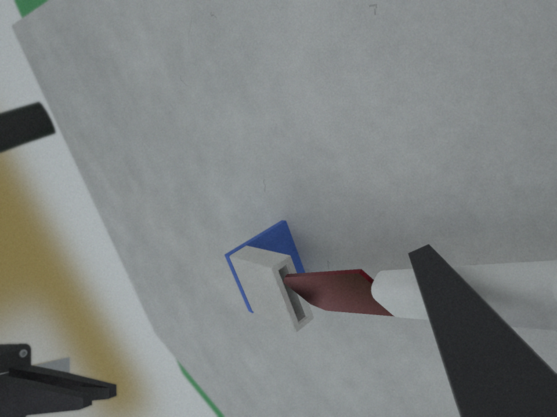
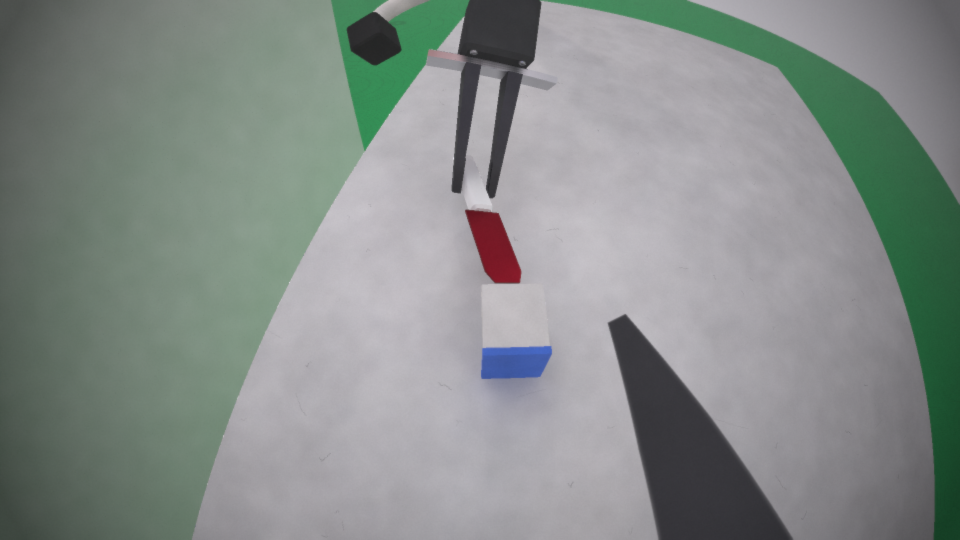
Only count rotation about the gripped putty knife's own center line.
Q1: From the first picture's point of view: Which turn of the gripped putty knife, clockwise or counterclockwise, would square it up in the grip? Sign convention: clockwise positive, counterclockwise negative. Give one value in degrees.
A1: +10.3
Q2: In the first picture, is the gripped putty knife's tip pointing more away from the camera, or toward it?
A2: away
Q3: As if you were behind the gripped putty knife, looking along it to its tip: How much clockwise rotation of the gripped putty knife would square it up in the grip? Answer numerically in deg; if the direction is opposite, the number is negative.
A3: +10.3
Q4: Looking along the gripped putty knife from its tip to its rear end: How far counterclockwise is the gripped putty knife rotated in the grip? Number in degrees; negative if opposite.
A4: -10.3
